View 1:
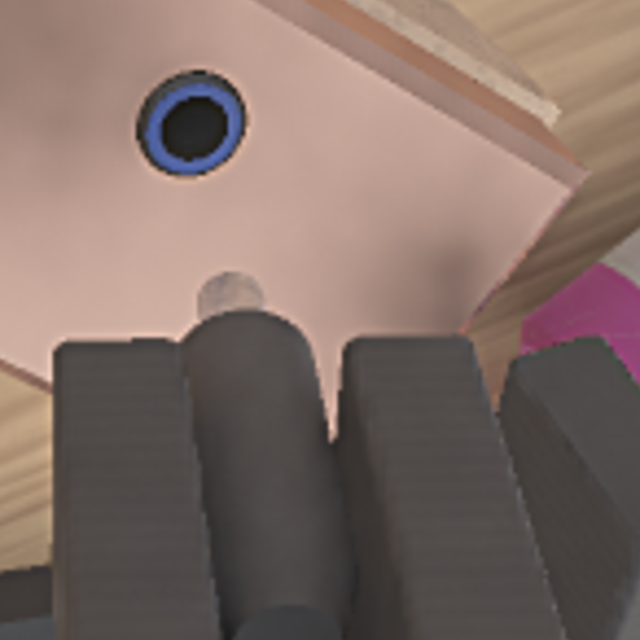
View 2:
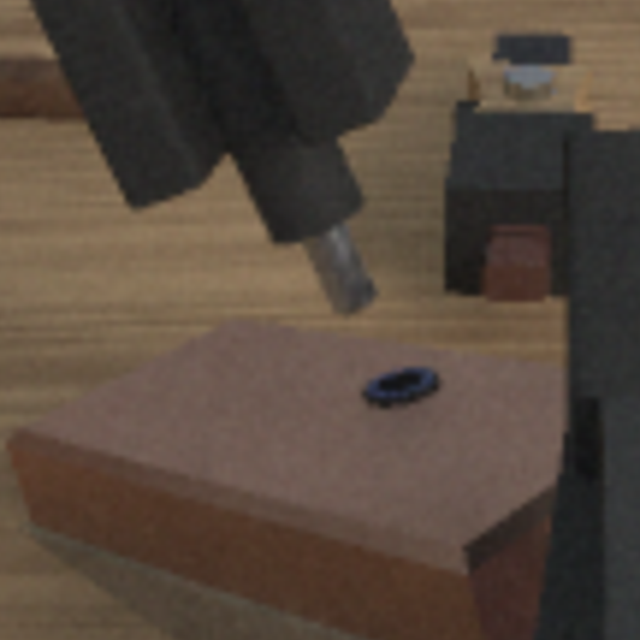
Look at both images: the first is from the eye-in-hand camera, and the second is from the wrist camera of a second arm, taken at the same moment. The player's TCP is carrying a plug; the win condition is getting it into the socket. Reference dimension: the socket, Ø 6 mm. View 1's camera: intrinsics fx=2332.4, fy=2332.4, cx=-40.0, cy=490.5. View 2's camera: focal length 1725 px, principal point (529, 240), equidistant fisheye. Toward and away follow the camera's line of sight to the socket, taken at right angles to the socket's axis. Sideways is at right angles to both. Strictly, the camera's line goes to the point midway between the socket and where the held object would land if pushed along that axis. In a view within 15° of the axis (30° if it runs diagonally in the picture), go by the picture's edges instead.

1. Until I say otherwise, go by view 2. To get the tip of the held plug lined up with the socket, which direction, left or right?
right
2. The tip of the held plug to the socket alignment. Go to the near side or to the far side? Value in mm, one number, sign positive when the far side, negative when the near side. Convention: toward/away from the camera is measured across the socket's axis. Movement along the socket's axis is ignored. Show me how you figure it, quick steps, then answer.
View 2: tip at (358, 307), socket at (400, 382)
View 1: tip at (229, 295), socket at (194, 128)
Let g be the gap along the axis, d the offset away from view 2's camera, and s the offset to the right in view 2
s ≈ -2.6 mm
In view 2 it looks 9.3 mm out along the axis: 0.93 g + 0.36 d = 9.3
In view 1 it looks 12.9 mm out along the axis: 0.49 g - 0.85 d + 0.22 s = 12.9
Solving: g = 13.2 mm, d = -8.2 mm
=> 8.2
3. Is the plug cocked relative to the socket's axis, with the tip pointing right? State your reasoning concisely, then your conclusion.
Tip at (358, 307)
30 mm back along its center line: (246, 65)
If it were straight, that would be at (296, 48)
The difference has a component of 52.7 px left
At about 9.32 px/mm, that's 52.7 / 9.32 = 5.7 mm
Its rear end leans asin(5.7 / 30) = 11° that way, so its tip points right
=> yes
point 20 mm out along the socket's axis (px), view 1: (261, 236)
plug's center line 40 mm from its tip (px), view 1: (281, 610)
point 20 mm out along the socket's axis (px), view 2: (362, 224)
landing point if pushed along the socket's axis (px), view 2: (384, 413)
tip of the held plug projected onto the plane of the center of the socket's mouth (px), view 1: (187, 222)
